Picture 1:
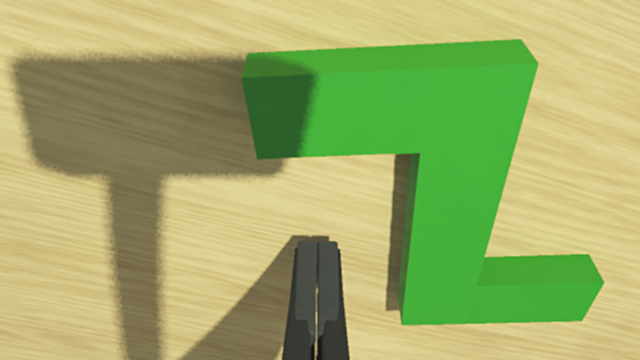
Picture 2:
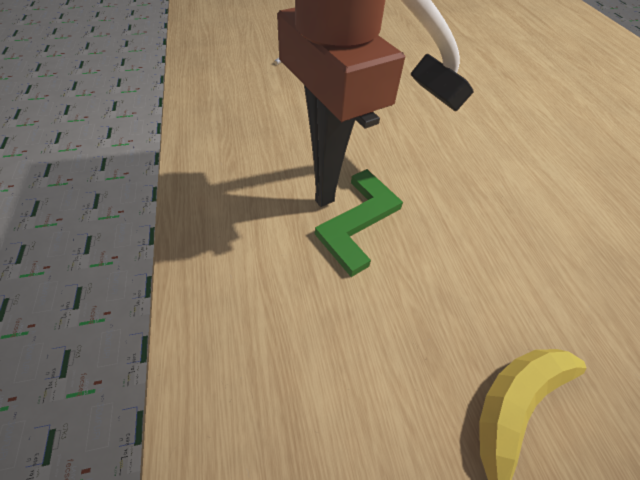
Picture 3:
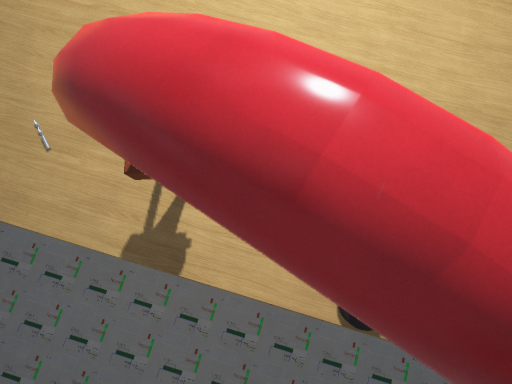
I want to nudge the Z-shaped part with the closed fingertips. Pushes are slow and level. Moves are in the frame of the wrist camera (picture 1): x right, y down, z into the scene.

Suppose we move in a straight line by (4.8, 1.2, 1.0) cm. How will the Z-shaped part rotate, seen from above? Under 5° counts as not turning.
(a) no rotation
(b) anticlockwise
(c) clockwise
b
